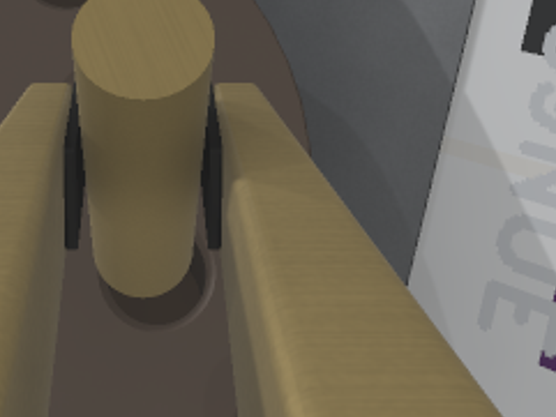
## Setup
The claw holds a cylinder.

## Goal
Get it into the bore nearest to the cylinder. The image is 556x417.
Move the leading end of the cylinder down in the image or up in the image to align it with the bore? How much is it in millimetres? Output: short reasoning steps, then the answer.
Tip at [142, 247], bore at [156, 270]
Gap along the axis ≈ 10.7 mm
Pushed straight in, it lands at [142, 266]
Its miss has a component of 4.5 px up in the image
Scale that way ≈ 6.2 px/mm
Offset = 4.5 / 6.2 = 0.7 mm
Answer: Down, 0.7 mm
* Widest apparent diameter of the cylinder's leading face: 99 px
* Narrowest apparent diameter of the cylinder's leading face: 97 px
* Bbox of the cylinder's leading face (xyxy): [93, 200, 192, 297]
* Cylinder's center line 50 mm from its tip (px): [143, 88]
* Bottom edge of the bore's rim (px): [157, 323]
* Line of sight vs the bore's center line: 15°
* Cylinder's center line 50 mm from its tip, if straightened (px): [142, 122]
